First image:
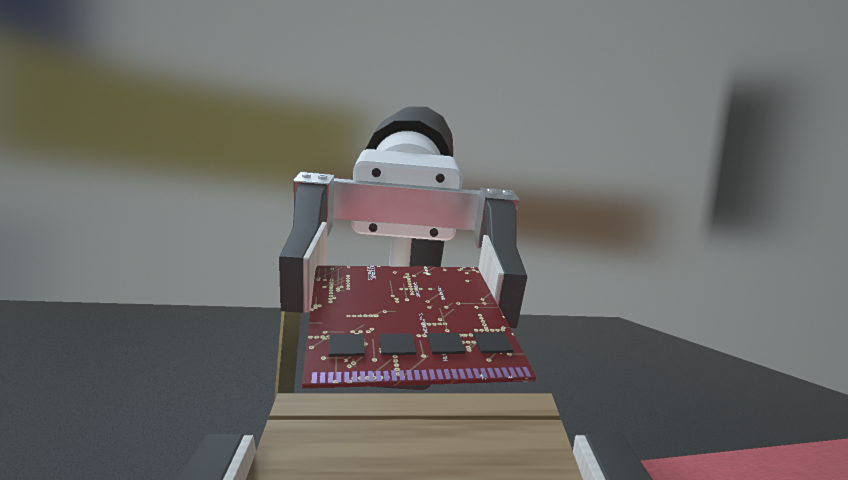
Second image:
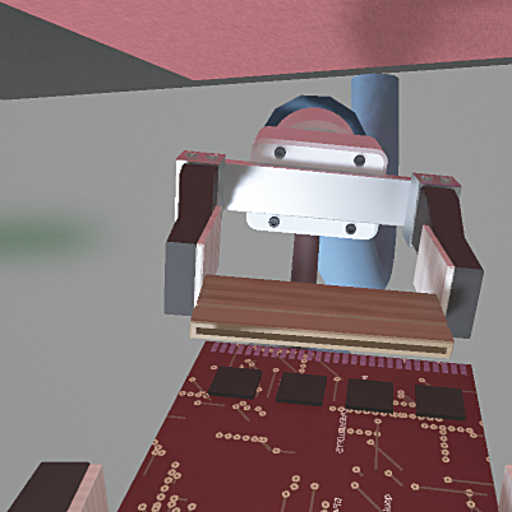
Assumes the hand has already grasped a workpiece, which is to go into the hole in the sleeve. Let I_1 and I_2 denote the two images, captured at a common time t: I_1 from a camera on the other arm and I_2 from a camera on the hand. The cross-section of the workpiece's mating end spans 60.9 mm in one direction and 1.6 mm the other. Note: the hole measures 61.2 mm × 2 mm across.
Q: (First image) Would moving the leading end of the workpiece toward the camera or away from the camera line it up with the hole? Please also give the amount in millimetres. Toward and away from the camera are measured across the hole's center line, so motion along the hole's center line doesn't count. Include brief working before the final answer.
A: Leading end at x=424, y=383, hole at x=414, y=400
Gap along the axis ≈ 8.0 mm
Pushed straight in, it lands at x=424, y=406
Its miss has a component of 6.8 px away from the camera
Scale that way ≈ 3.09 px/mm
Offset = 6.8 / 3.09 = 2.2 mm
Final answer: 2.2 mm toward
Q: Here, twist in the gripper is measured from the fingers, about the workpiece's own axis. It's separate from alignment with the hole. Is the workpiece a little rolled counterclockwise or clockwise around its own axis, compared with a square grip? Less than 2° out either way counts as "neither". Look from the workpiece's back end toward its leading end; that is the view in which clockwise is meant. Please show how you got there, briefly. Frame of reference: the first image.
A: Across its leading end, its midline runs from x=306, y=386 to x=532, y=379
Square in the fingers, that would run from x=306, y=386 to x=532, y=379
So it's rolled about 0°
Final answer: neither
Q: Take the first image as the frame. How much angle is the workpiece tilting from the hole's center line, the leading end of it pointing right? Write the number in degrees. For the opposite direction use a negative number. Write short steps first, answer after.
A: Leading end at x=424, y=383
50 mm back along its center line: x=402, y=282
If it were straight, that would be at x=421, y=281
The difference has a component of 19.3 px left
At about 2.82 px/mm, that's 19.3 / 2.82 = 6.8 mm
Its back end leans asin(6.8 / 50) = 8° that way, so its leading end points right
Final answer: 8
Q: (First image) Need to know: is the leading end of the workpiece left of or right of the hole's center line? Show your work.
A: Leading end at x=424, y=383, hole at x=414, y=400
Gap along the axis ≈ 8.0 mm
Pushed straight in, it lands at x=424, y=406
Its miss has a component of 10.1 px right
Scale that way ≈ 4.18 px/mm
Offset = 10.1 / 4.18 = 2.4 mm
Final answer: right
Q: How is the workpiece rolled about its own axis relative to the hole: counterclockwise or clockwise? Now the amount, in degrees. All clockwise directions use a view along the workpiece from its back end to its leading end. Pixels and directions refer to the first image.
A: 5° counterclockwise
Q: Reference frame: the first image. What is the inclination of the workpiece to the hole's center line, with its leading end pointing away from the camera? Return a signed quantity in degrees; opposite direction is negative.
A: 0
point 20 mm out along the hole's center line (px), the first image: x=414, y=345
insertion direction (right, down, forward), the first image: [0.00, 0.45, -0.90]
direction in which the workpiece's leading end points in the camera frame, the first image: [0.14, 0.44, -0.89]
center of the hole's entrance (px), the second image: x=322, y=340
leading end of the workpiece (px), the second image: x=335, y=354
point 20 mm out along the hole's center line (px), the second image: x=324, y=397
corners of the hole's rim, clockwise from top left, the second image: x=198, y=327, x=444, y=347, x=443, y=353, x=198, y=334
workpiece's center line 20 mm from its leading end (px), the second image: x=325, y=416
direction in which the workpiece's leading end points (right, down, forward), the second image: [0.12, -0.38, 0.91]
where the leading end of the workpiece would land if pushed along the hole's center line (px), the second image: x=334, y=334
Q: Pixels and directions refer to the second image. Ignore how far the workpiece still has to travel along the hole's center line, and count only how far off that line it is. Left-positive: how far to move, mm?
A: 2.8 mm
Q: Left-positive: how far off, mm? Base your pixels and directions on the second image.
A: -2.8 mm
